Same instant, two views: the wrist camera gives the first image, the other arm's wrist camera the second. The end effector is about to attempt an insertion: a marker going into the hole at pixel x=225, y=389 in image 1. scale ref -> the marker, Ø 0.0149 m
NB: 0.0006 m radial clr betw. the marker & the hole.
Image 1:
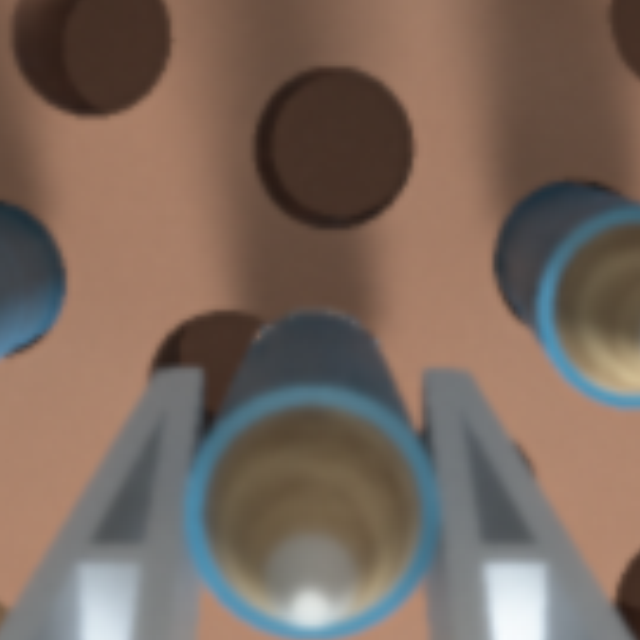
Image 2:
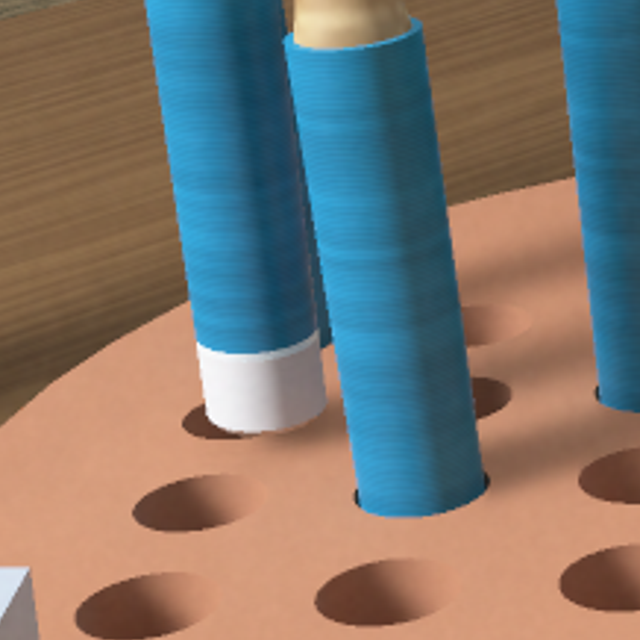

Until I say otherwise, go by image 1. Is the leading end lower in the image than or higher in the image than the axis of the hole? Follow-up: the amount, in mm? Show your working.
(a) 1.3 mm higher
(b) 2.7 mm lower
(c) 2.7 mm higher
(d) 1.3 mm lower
Leading end at [315, 380], hole at [225, 389]
Gap along the axis ≈ 3.1 mm
Pushed straight in, it lands at [316, 377]
Its miss has a component of 12.8 px toward the top of the picture
Scale that way ≈ 9.72 px/mm
Offset = 12.8 / 9.72 = 1.3 mm
Answer: a
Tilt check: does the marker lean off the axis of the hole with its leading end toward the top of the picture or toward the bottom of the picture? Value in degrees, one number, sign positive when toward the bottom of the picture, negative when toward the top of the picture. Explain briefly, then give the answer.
Leading end at [315, 380]
50 mm back along its center line: [313, 441]
If it were straight, that would be at [289, 464]
The difference has a component of 22.7 px toward the top of the picture
At about 13.09 px/mm, that's 22.7 / 13.09 = 1.7 mm
Its tail end leans asin(1.7 / 50) = 2° that way, so its leading end points toward the bottom of the picture
Answer: 2
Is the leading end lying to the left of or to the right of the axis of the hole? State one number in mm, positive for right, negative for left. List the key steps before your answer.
Leading end at [315, 380], hole at [225, 389]
Gap along the axis ≈ 3.1 mm
Pushed straight in, it lands at [316, 377]
Its miss has a component of 91.1 px right
Scale that way ≈ 9.7 px/mm
Offset = 91.1 / 9.7 = 9.4 mm
Answer: 9.4
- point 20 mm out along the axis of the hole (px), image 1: [206, 417]
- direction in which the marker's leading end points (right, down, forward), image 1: [0.00, -0.14, 0.99]
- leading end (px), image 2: [268, 414]
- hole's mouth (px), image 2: [245, 414]
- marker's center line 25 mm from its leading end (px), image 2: [241, 221]
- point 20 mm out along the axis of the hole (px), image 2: [217, 265]
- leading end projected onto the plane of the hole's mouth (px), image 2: [272, 436]
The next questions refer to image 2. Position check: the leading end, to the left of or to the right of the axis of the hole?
right
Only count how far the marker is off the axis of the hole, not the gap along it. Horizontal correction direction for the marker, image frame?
left
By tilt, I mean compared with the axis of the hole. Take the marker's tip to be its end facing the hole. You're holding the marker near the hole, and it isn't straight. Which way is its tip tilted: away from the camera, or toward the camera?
away
